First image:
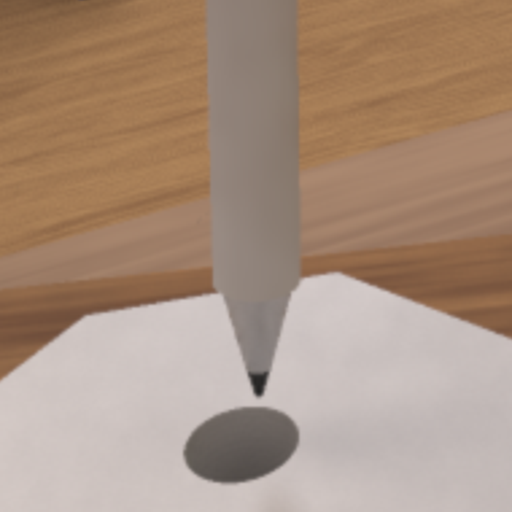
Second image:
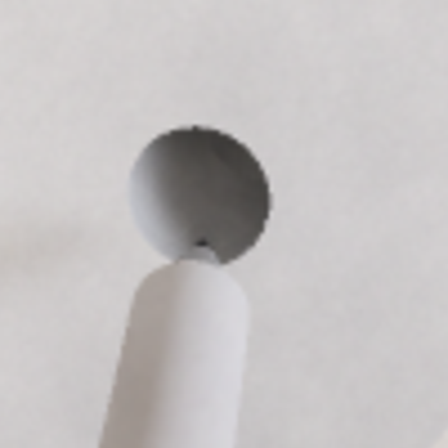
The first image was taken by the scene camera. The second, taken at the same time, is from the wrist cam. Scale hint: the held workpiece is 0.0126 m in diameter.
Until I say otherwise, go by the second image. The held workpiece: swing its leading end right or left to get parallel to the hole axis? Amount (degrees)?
Right, 9°
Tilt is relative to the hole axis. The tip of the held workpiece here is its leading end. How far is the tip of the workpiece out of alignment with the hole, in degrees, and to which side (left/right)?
9 degrees, left
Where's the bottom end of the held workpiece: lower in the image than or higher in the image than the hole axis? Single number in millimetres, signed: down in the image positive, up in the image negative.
3
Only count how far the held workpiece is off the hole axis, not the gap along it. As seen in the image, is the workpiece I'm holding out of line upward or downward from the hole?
downward
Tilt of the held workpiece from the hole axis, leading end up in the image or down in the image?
Up
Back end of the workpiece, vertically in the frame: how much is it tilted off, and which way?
6°, down
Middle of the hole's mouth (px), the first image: [241, 444]
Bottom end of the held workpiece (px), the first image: [259, 395]
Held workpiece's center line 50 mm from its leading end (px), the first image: [253, 83]
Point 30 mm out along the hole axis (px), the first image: [210, 281]
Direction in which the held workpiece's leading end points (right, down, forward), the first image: [-0.04, 0.94, 0.33]
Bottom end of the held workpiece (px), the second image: [202, 244]
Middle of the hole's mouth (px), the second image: [198, 197]
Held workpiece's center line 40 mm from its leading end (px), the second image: [174, 405]
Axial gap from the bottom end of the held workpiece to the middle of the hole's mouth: 7 mm
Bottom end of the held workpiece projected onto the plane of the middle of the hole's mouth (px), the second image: [216, 226]
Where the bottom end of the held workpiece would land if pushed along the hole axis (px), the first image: [266, 432]
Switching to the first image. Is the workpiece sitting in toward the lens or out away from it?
out
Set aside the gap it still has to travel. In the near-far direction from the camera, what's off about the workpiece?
It's too far from the camera.
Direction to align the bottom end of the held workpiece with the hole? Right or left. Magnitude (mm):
Left, 4 mm
